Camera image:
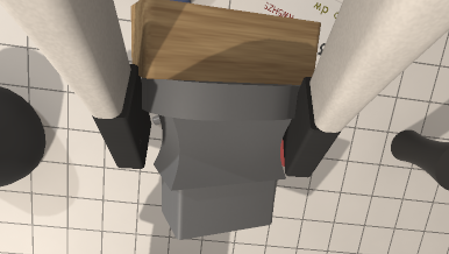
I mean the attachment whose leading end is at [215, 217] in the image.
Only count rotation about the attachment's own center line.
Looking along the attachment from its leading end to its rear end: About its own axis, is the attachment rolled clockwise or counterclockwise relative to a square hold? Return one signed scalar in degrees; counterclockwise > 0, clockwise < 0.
-22

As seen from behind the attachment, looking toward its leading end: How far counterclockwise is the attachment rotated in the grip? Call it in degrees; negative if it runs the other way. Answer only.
22

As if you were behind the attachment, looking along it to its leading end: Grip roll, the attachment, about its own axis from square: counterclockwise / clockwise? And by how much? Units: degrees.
counterclockwise, 22 deg

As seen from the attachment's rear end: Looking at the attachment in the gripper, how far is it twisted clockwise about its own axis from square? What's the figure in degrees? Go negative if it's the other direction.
-22
